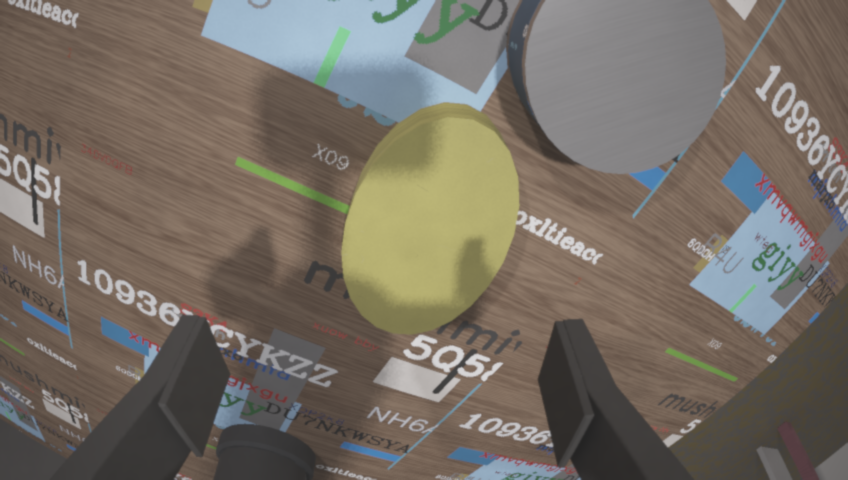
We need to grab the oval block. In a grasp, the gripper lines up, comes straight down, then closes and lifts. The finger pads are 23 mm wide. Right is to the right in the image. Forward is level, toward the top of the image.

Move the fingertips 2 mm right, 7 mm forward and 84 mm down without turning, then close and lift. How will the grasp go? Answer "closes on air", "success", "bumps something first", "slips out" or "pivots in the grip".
closes on air

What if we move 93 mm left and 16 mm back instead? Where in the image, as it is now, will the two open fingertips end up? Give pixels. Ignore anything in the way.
(33, 353) and (216, 383)

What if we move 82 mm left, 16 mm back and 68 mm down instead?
(127, 249) and (296, 251)

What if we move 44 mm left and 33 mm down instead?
(144, 270) and (382, 275)
